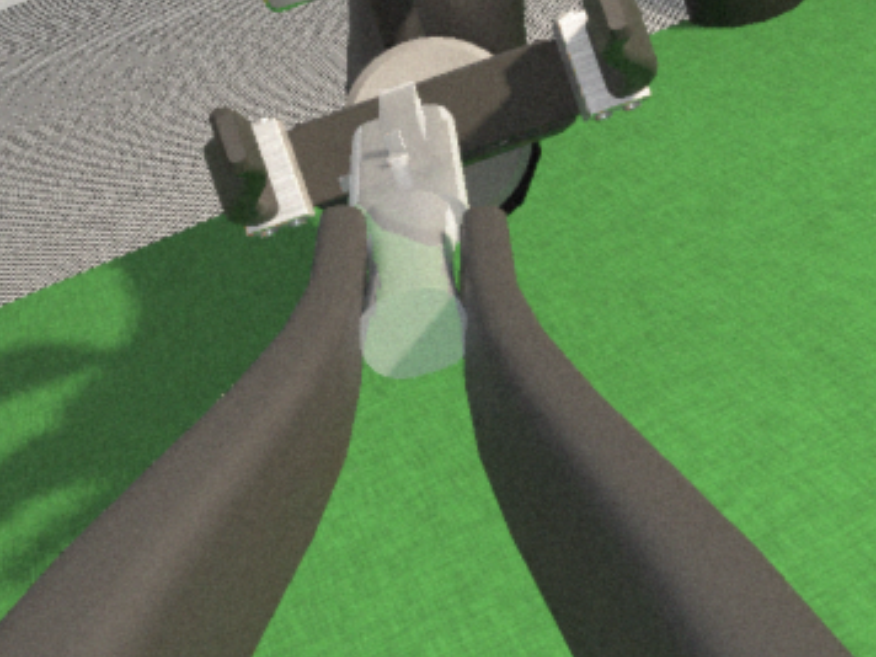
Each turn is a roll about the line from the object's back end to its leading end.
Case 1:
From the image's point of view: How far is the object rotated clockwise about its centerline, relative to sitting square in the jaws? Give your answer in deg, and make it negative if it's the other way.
-17
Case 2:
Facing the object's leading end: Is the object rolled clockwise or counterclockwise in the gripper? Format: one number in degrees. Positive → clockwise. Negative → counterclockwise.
17
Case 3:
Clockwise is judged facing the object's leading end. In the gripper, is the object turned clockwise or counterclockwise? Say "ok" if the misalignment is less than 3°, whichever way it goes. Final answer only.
clockwise
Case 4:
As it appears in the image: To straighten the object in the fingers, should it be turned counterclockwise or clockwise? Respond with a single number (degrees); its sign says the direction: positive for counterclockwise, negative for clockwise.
-17
